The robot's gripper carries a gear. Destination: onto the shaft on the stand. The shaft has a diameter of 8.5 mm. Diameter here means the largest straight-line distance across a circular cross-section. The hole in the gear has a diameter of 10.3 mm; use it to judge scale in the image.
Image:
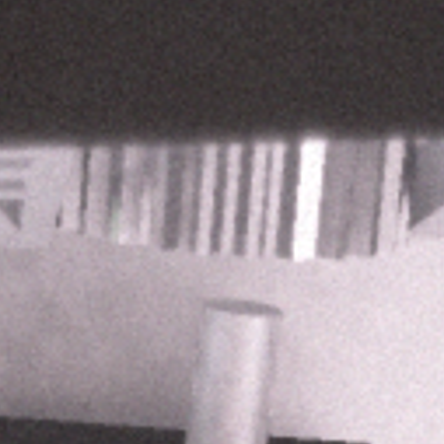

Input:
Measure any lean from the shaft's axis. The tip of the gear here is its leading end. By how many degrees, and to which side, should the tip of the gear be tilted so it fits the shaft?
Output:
2° to the left
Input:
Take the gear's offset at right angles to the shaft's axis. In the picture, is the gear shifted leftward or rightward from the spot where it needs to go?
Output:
It's shifted leftward.
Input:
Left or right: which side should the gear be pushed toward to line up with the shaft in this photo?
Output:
right
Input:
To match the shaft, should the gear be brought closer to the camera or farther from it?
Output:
Farther
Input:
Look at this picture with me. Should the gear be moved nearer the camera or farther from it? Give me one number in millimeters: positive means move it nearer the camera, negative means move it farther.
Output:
-4.1 mm
